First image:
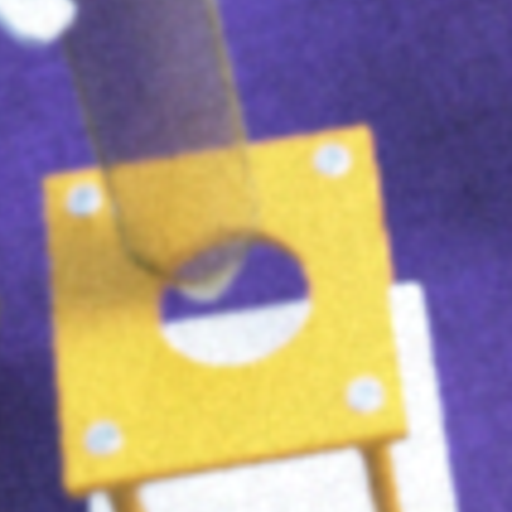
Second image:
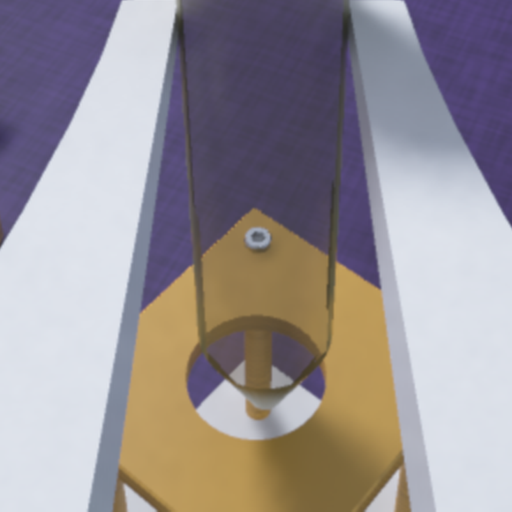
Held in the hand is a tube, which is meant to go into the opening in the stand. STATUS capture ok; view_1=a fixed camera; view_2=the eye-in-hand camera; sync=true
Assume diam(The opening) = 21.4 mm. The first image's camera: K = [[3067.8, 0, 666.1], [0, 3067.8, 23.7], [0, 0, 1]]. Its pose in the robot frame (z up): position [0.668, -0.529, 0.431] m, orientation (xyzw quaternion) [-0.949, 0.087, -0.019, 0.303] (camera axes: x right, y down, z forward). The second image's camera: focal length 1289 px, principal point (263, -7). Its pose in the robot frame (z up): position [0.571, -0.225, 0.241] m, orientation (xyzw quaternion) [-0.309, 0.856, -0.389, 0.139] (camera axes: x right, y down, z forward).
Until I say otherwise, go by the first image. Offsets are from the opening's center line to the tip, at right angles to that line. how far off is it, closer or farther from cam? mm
farther, 2.3 mm
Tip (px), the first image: (206, 285)
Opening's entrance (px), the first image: (233, 293)
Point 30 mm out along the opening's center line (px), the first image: (202, 175)
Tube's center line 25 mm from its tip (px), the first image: (181, 186)
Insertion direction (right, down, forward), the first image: [0.02, 0.58, 0.82]
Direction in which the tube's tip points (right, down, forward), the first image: [0.01, 0.58, 0.81]
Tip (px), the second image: (265, 395)
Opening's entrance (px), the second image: (256, 374)
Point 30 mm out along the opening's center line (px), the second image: (255, 251)
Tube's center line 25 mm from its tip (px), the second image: (264, 295)
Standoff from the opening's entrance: 0.2 mm
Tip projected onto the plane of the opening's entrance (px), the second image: (265, 396)
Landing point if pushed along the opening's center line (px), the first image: (207, 286)

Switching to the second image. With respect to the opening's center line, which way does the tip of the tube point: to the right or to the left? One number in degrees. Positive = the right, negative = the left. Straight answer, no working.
+0.4

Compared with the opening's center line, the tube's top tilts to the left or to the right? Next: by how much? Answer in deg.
Left, 0.4 degrees
